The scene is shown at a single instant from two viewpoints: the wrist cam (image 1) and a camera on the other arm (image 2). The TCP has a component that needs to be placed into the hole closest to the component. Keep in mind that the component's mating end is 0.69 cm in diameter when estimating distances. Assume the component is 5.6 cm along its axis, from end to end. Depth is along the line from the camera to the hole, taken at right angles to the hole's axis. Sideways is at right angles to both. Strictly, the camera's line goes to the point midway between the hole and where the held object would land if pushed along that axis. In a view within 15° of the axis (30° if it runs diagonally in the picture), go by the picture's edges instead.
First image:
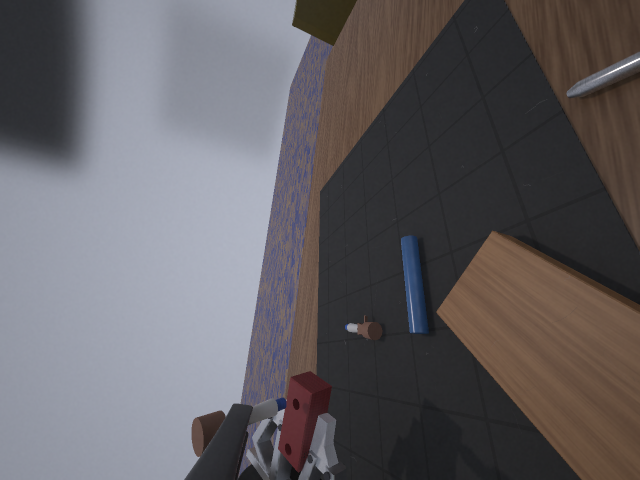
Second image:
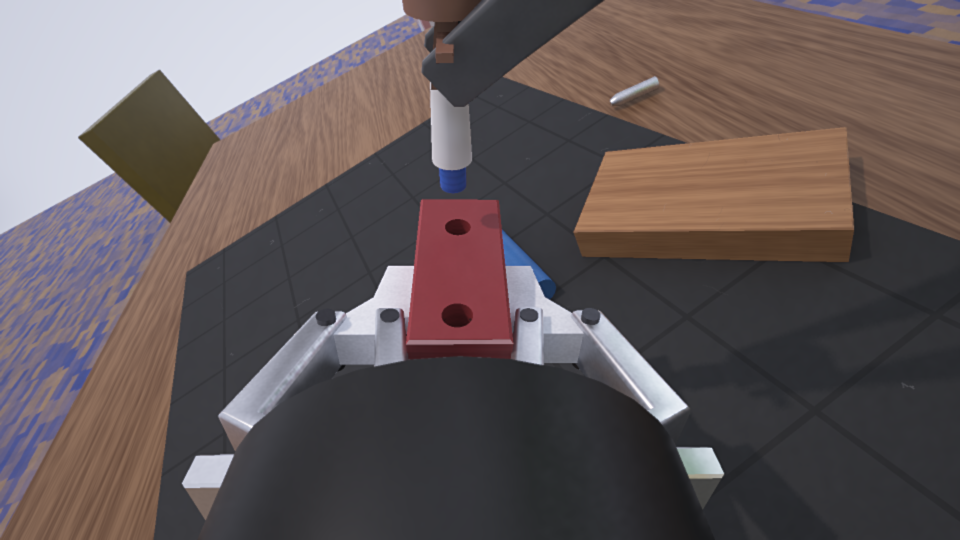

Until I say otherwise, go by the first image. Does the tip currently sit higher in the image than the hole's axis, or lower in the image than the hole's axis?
Higher

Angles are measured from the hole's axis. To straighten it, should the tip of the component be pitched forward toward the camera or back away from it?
The tip should be pitched back away from the camera.

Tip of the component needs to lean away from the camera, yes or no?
Yes
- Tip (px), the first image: (283, 402)
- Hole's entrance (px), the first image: (296, 404)
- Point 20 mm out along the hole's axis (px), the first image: (272, 413)
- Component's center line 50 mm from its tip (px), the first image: (209, 432)
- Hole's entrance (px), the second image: (457, 227)
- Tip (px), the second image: (453, 185)
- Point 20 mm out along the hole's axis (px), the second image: (457, 163)
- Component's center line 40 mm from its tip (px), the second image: (445, 23)
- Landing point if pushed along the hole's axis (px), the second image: (453, 218)
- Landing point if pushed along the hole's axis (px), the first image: (295, 398)
